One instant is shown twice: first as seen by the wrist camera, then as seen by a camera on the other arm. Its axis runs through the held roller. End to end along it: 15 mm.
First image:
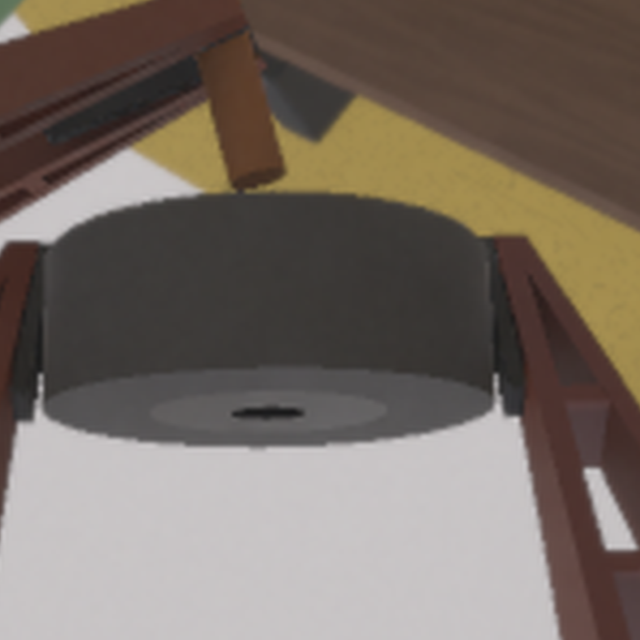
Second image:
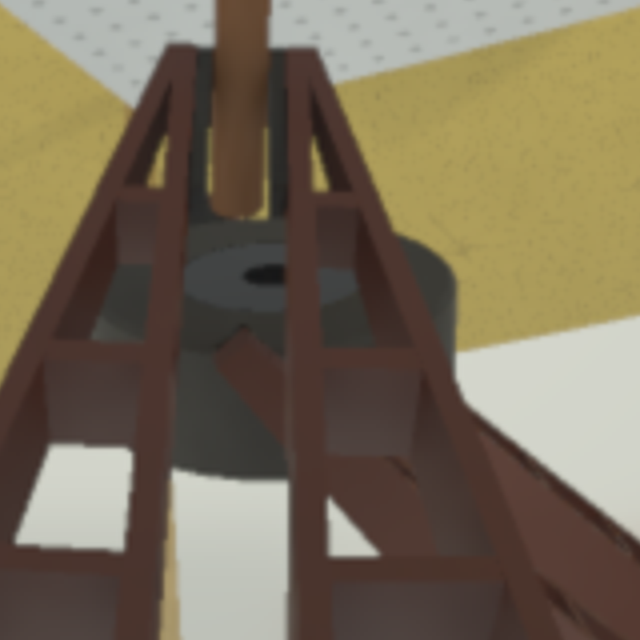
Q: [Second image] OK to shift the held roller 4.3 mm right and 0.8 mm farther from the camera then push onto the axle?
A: No. That move goes the wrong way. Swing the held roller's rear end 3° left and 14° farther from the camera, pivoting on its leading end. Shift the held roller 4.3 mm left and 0.8 mm farther from the camera. Then slide it straight on.
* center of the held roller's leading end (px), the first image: [266, 256]
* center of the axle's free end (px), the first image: [258, 179]
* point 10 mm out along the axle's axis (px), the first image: [283, 272]
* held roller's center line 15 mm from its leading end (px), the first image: [268, 410]
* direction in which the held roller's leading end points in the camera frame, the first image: [-0.01, -0.94, 0.35]
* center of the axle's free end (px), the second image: [237, 204]
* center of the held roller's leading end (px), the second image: [272, 275]
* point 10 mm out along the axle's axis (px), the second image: [235, 277]
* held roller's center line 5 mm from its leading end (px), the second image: [273, 315]
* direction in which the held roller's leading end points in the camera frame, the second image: [-0.03, -0.99, -0.15]
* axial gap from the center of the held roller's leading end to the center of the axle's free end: 8.9 mm
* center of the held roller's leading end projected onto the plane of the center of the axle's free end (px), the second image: [275, 209]
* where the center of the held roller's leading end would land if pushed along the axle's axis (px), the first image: [243, 170]
